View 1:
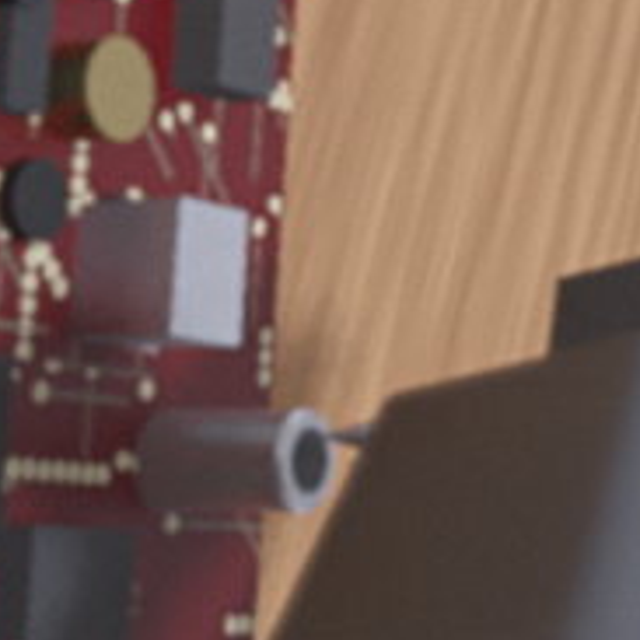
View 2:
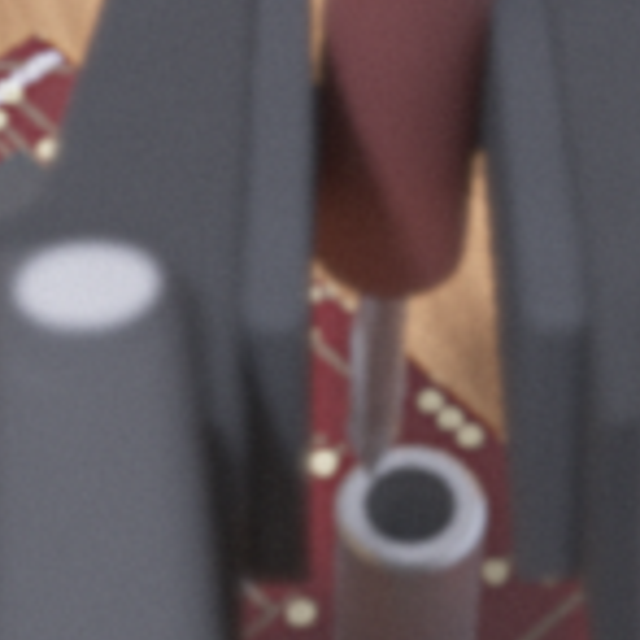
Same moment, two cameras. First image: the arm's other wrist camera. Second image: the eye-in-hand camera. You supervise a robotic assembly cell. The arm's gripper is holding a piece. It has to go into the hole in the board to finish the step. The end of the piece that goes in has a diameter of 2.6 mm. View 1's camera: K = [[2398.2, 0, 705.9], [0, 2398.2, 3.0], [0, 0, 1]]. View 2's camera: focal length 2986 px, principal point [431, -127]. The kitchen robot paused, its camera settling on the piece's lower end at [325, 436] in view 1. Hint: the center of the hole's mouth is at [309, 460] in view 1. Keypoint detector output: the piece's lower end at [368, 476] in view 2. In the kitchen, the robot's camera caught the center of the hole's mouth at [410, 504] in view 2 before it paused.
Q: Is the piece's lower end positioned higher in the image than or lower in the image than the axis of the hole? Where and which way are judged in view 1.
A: Higher

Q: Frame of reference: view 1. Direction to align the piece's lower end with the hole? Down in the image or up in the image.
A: Down

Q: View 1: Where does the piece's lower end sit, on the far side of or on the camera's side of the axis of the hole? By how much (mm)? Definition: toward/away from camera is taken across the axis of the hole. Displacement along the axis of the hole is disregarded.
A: Camera's side, 1.3 mm

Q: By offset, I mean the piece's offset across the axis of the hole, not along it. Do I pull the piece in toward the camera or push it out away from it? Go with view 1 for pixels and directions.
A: Push it out away from the camera, 1.3 mm.
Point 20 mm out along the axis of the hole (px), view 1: [554, 461]
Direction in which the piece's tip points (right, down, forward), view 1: [-0.93, 0.06, 0.37]
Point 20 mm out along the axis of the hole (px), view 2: [420, 258]
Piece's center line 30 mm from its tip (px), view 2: [402, 67]
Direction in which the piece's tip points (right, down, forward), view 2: [-0.06, 0.73, 0.68]
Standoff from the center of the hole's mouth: 2.1 mm
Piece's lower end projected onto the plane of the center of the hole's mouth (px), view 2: [368, 499]
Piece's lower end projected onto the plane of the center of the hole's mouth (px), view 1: [300, 436]

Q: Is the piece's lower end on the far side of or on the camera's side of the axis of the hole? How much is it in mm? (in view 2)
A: Far side, 0.2 mm
